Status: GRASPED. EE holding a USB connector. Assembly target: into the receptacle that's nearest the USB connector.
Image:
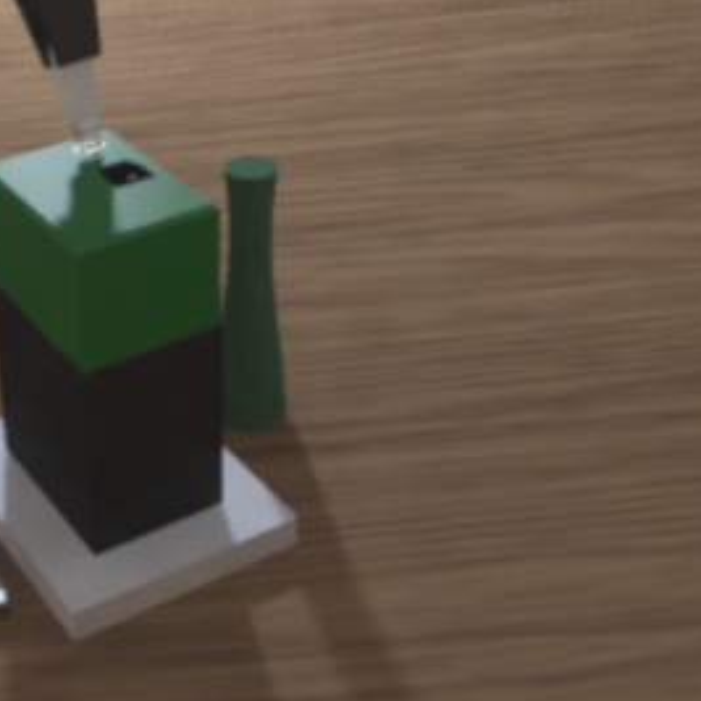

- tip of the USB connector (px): (88, 141)
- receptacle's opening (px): (89, 146)
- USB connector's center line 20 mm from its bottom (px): (74, 75)
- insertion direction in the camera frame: [0.07, 0.85, 0.53]
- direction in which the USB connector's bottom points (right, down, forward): [0.22, 0.94, 0.25]
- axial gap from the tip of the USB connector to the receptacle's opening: 3.4 mm
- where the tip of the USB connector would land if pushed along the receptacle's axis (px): (89, 151)

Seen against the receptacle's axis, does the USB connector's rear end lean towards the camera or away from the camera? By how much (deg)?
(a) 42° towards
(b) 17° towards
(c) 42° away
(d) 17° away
d

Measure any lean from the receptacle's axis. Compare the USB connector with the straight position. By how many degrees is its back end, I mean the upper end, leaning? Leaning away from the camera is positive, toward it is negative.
+17°

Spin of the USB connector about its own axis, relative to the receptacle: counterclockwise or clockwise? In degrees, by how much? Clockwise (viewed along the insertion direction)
Unclear from this view: somewhere between 27° clockwise and 17° counterclockwise. A closer look or another angle would help.
